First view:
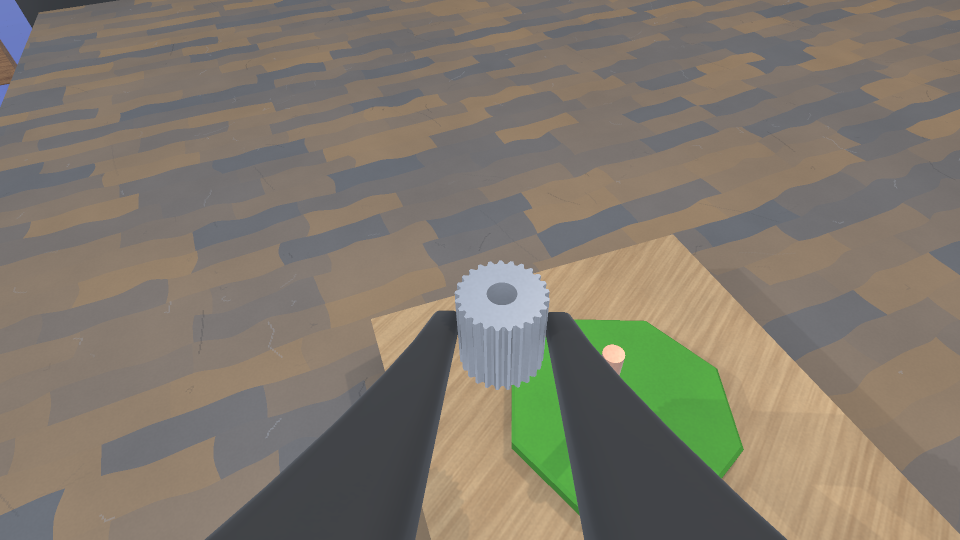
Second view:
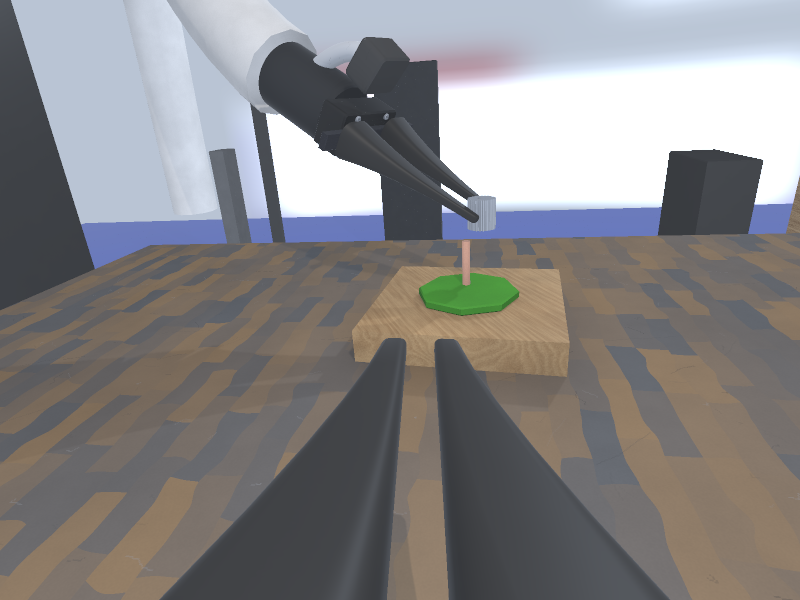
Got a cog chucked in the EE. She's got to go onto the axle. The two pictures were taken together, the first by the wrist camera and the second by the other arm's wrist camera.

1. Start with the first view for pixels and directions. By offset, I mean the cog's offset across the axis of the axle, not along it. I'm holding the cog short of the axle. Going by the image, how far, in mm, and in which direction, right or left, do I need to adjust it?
26 mm, right
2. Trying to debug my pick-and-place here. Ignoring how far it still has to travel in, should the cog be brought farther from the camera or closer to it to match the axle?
Farther
